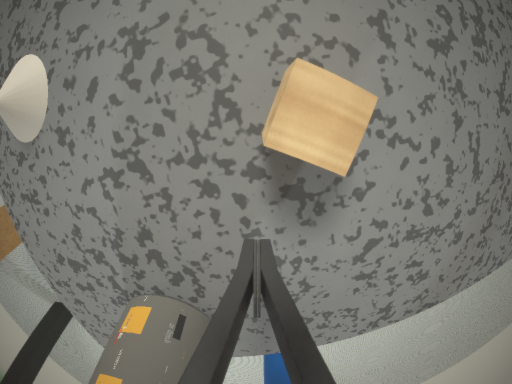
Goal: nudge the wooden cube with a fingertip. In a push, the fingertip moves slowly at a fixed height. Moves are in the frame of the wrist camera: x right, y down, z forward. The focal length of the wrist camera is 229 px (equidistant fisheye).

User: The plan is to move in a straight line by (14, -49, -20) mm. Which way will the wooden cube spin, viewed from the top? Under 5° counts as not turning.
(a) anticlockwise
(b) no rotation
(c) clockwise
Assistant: c

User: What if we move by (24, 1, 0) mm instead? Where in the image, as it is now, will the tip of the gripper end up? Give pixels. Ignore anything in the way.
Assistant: (308, 252)
